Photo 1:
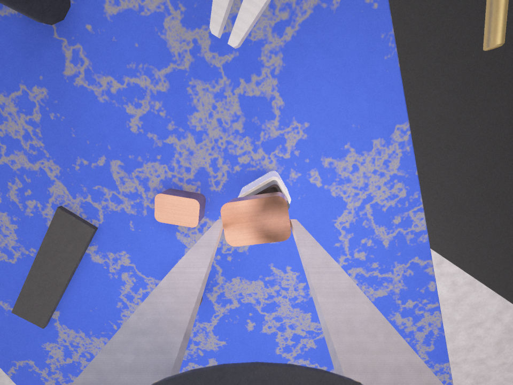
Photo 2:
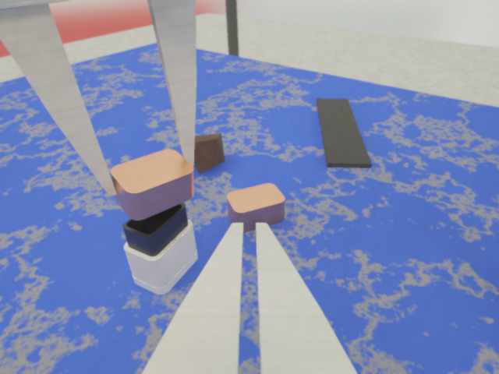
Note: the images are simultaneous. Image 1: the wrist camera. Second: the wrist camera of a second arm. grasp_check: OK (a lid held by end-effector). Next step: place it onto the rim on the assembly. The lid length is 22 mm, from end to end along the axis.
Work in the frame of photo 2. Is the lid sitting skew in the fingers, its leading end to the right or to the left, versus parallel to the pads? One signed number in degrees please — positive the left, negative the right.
7
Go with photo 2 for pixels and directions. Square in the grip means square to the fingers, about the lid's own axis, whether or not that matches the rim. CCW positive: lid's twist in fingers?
+9°
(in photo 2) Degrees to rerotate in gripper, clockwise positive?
+9°
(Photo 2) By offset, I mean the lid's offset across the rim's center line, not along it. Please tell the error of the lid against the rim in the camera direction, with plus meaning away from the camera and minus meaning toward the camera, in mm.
+3 mm
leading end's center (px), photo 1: (258, 214)
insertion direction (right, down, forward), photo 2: [0.03, 0.82, 0.57]
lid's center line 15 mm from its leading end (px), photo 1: (256, 219)
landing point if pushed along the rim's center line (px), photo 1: (259, 208)
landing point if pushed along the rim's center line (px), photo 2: (158, 211)
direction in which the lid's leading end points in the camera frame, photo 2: [-0.10, 0.77, 0.63]
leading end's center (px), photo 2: (155, 196)
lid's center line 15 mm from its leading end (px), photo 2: (153, 178)
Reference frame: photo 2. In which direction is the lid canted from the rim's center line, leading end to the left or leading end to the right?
left
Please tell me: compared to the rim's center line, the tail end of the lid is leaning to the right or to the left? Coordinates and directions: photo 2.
right
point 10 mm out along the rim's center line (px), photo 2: (152, 203)
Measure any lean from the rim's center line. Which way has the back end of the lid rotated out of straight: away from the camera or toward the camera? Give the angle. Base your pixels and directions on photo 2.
Toward the camera, 7°
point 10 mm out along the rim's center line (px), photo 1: (263, 210)
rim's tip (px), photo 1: (263, 206)
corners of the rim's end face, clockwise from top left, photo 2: (119, 226), (159, 194), (187, 204), (149, 238)
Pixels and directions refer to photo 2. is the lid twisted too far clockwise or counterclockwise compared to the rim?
clockwise
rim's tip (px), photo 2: (155, 215)
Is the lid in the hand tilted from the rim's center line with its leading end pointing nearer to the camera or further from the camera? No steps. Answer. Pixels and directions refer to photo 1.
further
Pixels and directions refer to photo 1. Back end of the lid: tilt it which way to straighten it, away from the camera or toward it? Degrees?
Away from the camera, 7°
